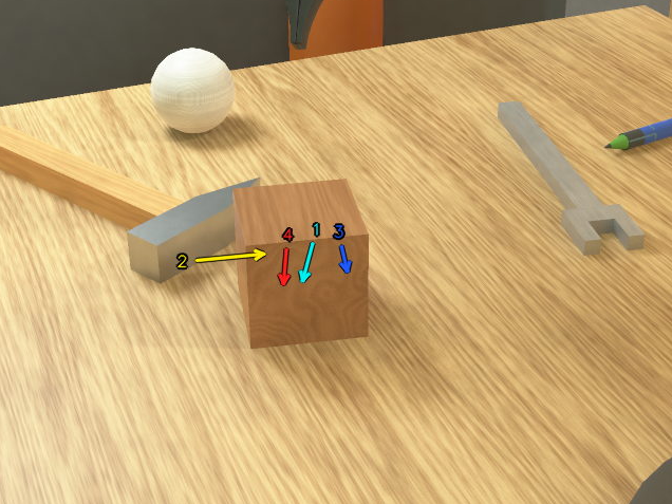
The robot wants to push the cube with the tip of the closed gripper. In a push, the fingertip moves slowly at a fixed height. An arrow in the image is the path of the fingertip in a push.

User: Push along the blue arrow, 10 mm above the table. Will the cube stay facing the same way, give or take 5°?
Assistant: No
